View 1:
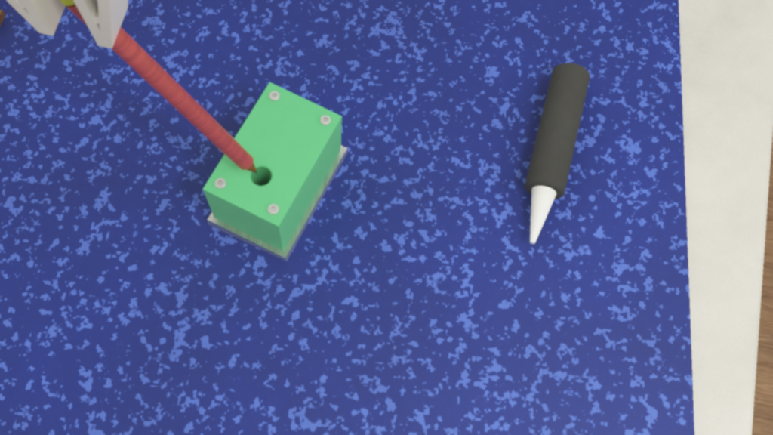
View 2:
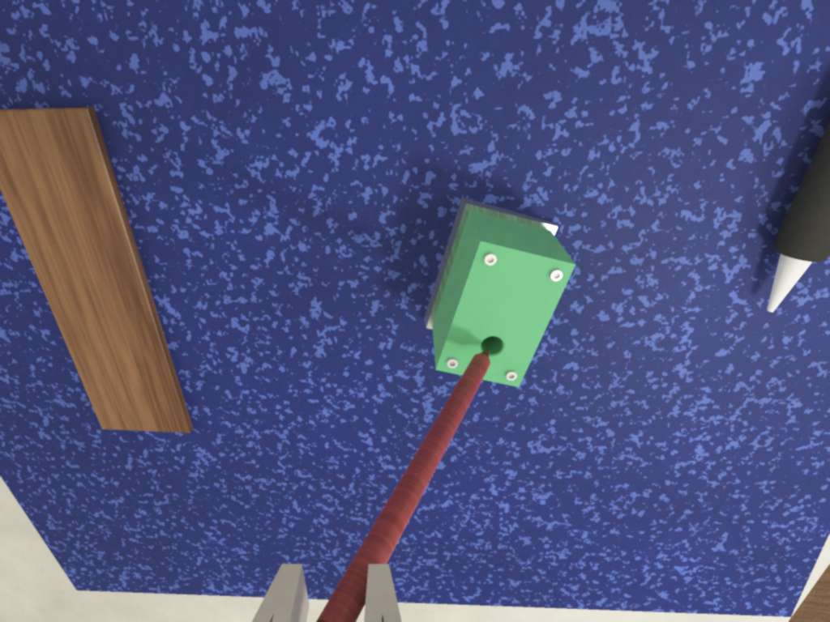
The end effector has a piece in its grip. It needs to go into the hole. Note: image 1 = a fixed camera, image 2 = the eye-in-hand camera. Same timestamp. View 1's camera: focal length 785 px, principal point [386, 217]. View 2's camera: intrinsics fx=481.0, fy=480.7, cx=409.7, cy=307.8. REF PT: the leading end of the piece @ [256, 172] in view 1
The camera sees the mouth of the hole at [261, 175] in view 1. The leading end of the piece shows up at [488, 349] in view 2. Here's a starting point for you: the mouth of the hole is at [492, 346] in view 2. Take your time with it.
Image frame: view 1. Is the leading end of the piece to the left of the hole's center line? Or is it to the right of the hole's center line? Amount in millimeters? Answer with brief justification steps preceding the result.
Leading end at [256, 172], hole at [261, 175]
Gap along the axis ≈ 2.2 mm
Pushed straight in, it lands at [256, 174]
Its miss has a component of 3.8 px left
Scale that way ≈ 2.34 px/mm
Offset = 3.8 / 2.34 = 1.6 mm
=> 1.6 mm left
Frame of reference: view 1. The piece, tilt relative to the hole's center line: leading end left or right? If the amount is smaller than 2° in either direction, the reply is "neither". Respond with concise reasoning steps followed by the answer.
Leading end at [256, 172]
50 mm back along its center line: [192, 111]
If it were straight, that would be at [244, 119]
The difference has a component of 49.7 px left
At about 2.73 px/mm, that's 49.7 / 2.73 = 18.2 mm
Its rear end leans asin(18.2 / 50) = 21° that way, so its leading end points right
=> right
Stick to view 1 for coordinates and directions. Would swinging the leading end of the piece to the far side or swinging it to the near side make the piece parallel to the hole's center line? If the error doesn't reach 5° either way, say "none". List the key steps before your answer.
Leading end at [256, 172]
50 mm back along its center line: [192, 111]
If it were straight, that would be at [244, 119]
The difference has a component of 22.9 px to the far side
At about 2.41 px/mm, that's 22.9 / 2.41 = 9.5 mm
Its rear end leans asin(9.5 / 50) = 11° that way, so its leading end points to the near side
=> far side
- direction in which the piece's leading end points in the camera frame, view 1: [0.34, 0.41, 0.85]
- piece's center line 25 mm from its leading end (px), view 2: [468, 384]
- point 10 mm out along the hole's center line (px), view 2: [495, 360]
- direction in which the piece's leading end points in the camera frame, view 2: [0.41, -0.43, 0.80]
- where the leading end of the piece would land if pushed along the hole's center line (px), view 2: [487, 346]
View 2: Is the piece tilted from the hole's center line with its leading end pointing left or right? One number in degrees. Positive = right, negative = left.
+23
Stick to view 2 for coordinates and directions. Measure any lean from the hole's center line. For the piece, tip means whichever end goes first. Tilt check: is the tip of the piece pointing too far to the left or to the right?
right
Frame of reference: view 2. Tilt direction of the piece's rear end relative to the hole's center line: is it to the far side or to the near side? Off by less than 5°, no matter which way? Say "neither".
near side
